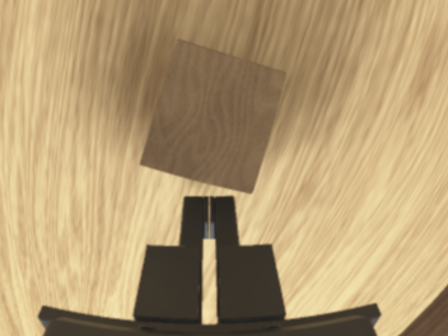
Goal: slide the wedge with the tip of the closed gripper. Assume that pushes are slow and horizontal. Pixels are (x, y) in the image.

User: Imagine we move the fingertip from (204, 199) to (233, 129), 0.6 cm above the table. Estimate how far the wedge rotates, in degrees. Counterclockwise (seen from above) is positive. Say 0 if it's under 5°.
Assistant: 26
